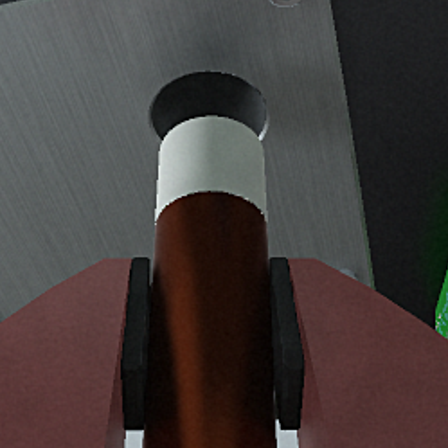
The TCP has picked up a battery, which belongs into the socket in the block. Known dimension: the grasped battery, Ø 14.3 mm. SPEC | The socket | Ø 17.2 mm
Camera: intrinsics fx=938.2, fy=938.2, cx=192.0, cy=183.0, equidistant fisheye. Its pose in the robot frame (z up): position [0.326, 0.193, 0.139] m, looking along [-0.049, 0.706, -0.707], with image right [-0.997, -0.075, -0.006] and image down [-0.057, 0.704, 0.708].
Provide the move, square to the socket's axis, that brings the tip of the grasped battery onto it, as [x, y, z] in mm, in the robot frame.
[0.0, 3.5, 0.0]
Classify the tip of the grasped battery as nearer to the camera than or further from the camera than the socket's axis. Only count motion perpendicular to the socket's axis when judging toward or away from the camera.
Nearer
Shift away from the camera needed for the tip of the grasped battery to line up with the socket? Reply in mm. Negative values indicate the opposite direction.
+3.5
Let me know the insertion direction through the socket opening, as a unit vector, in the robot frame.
[0.00, 0.00, -1.00]
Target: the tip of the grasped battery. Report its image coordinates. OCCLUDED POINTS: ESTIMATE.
(211, 153)
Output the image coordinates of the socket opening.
(208, 118)
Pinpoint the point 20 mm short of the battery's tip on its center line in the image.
(210, 265)
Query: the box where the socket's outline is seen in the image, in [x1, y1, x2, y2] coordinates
[151, 73, 266, 160]
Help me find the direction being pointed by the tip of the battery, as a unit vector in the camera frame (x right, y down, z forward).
[0.02, -0.71, 0.70]
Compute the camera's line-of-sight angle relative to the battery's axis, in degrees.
43
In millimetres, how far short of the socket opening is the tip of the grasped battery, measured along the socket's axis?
11.3 mm
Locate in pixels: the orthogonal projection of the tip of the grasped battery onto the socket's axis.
(209, 171)
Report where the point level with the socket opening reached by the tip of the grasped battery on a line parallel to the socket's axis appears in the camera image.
(210, 100)
